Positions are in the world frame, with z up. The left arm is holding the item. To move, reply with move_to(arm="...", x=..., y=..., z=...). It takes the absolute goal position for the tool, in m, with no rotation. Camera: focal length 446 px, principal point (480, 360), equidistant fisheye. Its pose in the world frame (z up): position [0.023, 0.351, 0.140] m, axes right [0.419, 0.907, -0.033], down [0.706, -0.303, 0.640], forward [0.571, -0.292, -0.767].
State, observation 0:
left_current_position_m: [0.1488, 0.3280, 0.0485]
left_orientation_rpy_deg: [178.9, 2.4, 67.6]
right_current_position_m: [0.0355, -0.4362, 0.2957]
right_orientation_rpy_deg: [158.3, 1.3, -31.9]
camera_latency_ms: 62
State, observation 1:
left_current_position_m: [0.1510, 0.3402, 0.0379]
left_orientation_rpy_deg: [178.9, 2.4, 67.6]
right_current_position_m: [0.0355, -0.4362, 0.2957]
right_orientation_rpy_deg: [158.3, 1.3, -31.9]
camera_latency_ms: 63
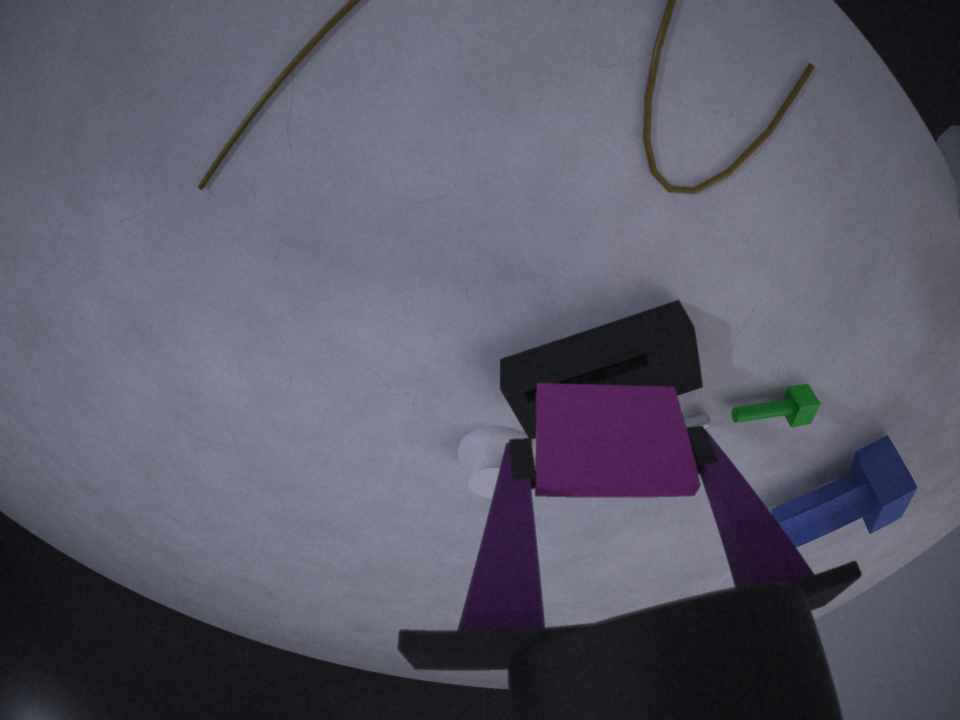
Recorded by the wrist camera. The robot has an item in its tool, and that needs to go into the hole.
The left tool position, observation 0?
[0.1488, 0.3280, 0.0485]
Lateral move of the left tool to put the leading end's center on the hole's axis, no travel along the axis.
move_to(arm="left", x=0.1568, y=0.3323, z=0.0379)
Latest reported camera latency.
63 ms
